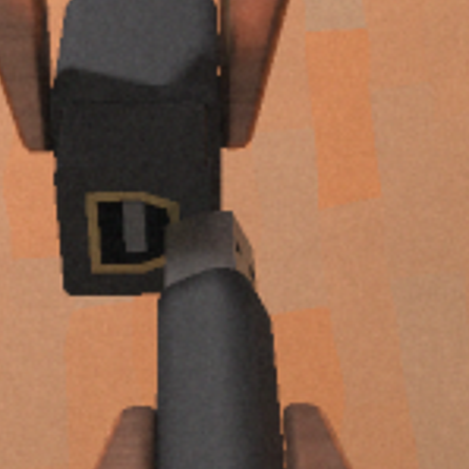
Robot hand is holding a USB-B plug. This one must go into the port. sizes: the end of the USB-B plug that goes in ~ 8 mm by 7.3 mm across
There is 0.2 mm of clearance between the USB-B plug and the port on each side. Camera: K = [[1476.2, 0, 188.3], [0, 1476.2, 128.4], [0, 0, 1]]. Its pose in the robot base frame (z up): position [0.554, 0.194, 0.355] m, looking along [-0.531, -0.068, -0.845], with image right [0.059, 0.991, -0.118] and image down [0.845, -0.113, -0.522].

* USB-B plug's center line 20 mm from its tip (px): (217, 364)

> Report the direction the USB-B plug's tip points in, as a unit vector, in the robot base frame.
[-0.90, -0.01, -0.44]
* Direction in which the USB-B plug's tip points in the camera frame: [-0.01, -0.53, 0.85]
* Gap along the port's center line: 0.2 mm
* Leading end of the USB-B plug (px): (211, 240)

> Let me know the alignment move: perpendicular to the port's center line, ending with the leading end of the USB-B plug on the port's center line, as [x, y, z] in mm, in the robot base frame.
[-0.9, -8.1, 1.8]

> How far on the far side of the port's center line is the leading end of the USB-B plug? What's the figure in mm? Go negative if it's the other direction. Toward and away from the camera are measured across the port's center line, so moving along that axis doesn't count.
0.8
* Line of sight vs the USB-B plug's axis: 36°

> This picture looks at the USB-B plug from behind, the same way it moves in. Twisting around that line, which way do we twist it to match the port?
Clockwise.
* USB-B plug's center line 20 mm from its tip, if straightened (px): (214, 363)

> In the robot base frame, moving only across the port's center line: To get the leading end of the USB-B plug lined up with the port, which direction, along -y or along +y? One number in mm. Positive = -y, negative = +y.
8.1

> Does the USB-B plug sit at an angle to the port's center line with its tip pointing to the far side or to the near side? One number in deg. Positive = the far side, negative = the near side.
-1
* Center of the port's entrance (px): (134, 232)

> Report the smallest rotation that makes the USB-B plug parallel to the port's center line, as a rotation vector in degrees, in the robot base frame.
[0, -1, -1]
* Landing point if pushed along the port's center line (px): (211, 239)
